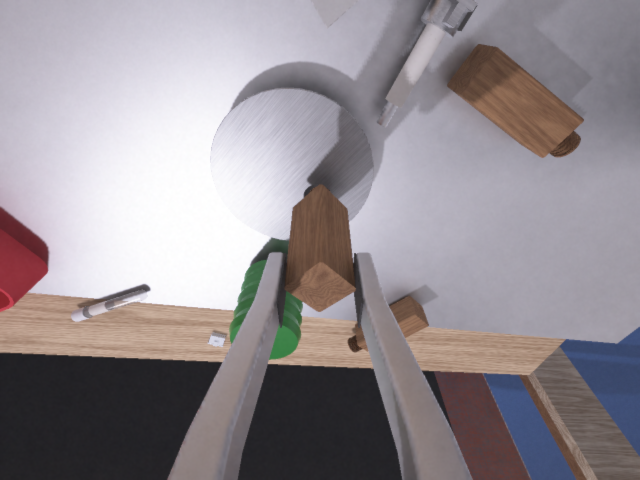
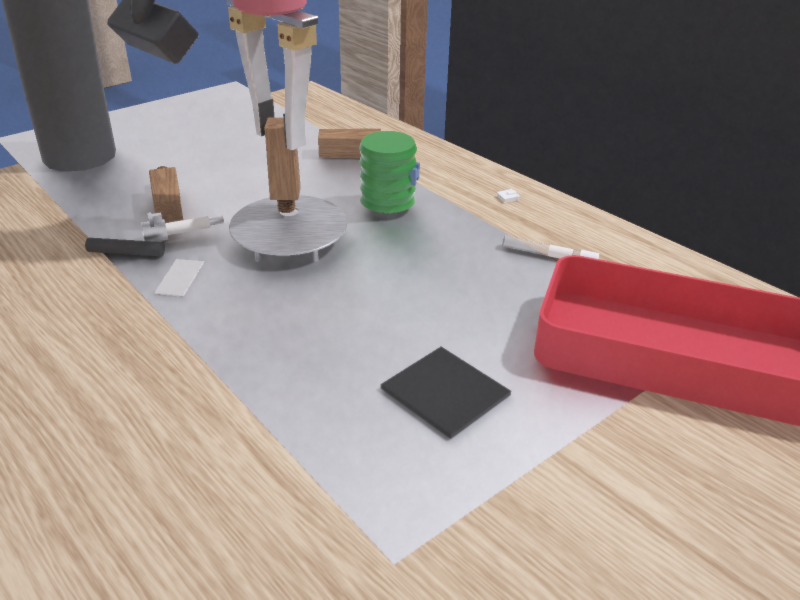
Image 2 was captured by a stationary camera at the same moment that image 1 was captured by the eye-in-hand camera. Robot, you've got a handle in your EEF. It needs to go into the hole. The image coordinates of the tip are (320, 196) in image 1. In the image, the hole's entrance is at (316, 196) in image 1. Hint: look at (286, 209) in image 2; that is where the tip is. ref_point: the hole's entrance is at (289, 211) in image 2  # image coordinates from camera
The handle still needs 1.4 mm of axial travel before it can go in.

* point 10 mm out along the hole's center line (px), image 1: (316, 203)
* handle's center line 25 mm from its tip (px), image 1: (320, 217)
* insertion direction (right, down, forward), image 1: [0.00, -0.61, 0.79]
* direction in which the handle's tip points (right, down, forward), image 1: [0.00, -0.61, 0.79]
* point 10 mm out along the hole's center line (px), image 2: (288, 201)
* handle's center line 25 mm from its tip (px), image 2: (284, 184)
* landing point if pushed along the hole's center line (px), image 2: (286, 210)
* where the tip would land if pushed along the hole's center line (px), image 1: (320, 195)
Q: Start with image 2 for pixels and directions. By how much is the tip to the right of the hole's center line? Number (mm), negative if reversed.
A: -2.0
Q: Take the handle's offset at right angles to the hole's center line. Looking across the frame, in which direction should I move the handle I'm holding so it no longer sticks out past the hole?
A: To the right.
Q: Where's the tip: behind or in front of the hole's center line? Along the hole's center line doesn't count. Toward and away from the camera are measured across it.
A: behind
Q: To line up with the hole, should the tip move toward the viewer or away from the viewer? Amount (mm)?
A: toward, 1.7 mm
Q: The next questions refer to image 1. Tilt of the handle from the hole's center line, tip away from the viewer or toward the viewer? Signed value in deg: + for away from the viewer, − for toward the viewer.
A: 0
